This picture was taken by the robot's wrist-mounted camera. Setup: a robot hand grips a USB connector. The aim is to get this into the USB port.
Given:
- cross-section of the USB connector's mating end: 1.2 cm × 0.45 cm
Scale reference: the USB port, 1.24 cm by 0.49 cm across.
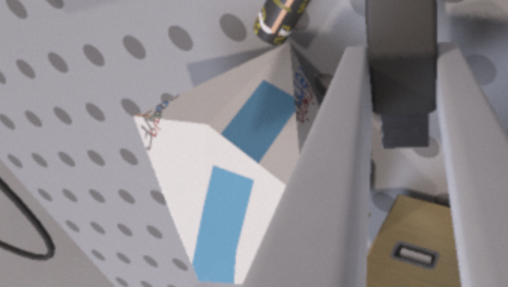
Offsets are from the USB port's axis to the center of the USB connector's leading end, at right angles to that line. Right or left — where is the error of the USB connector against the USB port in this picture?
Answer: Left

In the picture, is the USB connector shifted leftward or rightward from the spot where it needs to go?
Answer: It's shifted leftward.

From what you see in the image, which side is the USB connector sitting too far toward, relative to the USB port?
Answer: The left

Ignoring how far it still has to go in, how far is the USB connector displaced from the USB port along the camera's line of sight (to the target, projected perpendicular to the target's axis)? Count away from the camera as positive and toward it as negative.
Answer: +2.7 mm

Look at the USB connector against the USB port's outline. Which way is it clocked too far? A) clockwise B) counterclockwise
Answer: B
